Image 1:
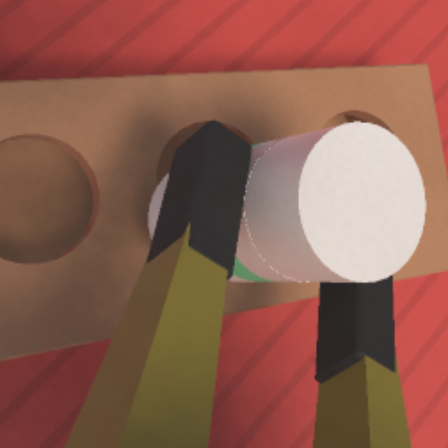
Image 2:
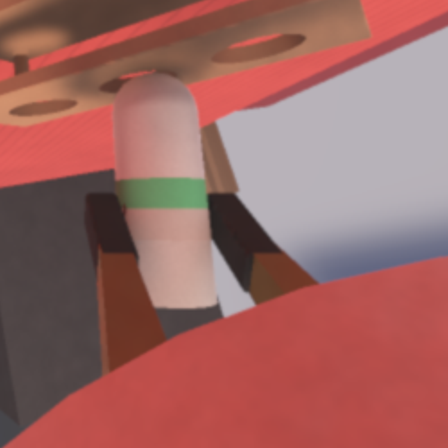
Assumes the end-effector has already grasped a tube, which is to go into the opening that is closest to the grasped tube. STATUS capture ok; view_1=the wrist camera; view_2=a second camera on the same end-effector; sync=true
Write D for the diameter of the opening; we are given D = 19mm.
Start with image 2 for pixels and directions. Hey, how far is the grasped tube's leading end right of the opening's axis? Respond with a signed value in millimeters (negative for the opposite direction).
3
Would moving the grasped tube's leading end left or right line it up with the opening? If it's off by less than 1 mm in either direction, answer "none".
left
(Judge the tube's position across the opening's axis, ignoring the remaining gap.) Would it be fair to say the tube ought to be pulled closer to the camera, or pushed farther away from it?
pushed
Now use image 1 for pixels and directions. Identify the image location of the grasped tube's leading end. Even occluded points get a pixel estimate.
(184, 221)
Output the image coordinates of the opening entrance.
(213, 178)
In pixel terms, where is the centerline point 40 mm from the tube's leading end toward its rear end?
(331, 204)
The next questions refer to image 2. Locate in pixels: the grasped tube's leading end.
(151, 74)
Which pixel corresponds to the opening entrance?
(137, 82)
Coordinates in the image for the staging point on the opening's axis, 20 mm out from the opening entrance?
(154, 165)
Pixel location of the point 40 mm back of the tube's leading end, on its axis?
(165, 263)
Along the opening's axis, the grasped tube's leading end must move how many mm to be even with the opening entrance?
1 mm
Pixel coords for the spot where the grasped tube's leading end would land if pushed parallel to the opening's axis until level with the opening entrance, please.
(150, 72)
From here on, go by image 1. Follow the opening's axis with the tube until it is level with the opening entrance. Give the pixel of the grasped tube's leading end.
(183, 221)
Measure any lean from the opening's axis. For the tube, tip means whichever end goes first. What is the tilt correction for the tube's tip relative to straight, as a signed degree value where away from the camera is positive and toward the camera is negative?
+6°
